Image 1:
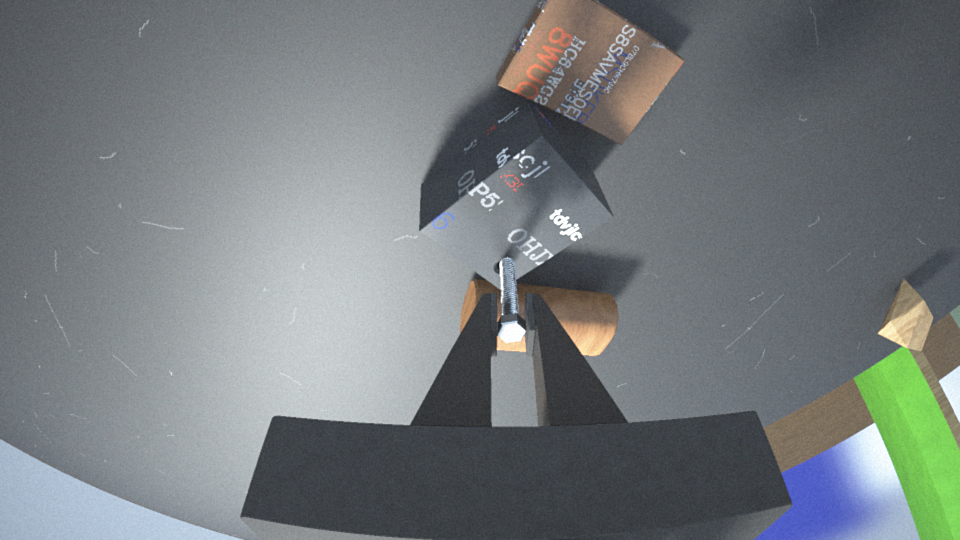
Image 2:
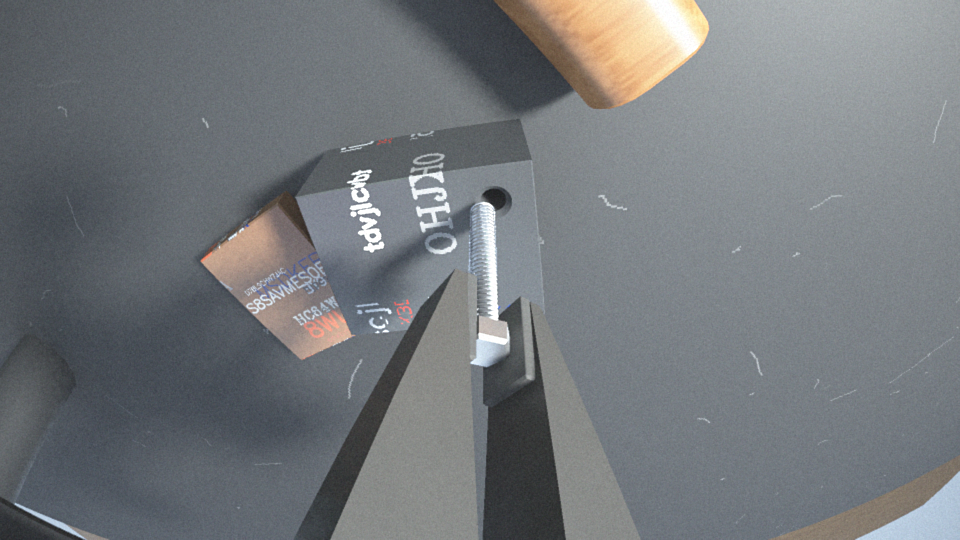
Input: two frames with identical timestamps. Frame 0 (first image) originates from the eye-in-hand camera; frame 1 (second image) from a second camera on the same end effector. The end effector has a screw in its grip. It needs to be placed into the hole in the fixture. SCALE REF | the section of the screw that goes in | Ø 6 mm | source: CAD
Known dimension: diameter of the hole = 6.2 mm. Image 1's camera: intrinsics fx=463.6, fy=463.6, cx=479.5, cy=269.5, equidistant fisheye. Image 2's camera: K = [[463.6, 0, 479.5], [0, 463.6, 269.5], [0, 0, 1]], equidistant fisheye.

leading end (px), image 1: [507, 262]
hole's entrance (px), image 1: [504, 267]
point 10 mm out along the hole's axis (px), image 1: [506, 285]
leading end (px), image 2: [482, 211]
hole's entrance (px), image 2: [493, 202]
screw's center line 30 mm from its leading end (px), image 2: [483, 310]
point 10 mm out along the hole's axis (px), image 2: [495, 224]
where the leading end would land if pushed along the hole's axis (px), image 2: [482, 209]
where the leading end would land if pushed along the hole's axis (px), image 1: [507, 261]

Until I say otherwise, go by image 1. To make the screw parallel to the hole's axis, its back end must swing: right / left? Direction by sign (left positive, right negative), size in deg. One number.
-3

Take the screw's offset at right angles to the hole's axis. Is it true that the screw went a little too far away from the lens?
No

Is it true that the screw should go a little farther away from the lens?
Yes

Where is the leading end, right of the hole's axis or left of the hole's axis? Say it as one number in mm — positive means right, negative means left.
2

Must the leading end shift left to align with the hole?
yes

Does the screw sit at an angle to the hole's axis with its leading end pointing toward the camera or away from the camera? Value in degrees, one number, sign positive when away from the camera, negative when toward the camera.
9

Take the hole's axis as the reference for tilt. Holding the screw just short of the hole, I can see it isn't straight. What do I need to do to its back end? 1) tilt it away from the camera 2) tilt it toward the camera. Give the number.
1
